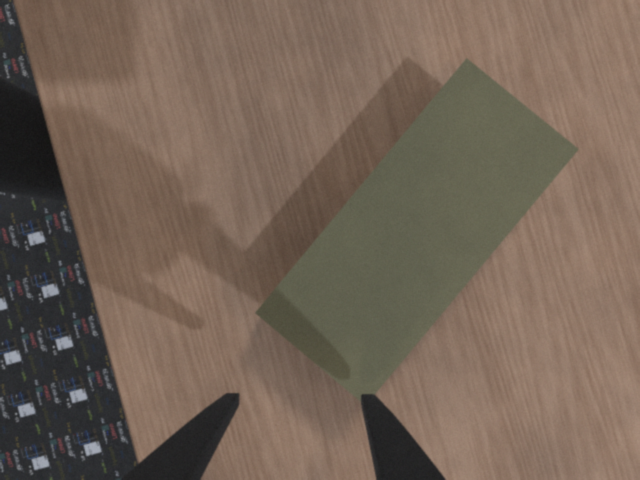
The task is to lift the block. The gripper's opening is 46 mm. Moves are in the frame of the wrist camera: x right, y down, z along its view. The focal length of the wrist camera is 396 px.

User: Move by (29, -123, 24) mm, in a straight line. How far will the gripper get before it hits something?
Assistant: About 75 mm

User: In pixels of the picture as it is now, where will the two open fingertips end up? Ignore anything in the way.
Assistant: (317, 96) and (422, 96)
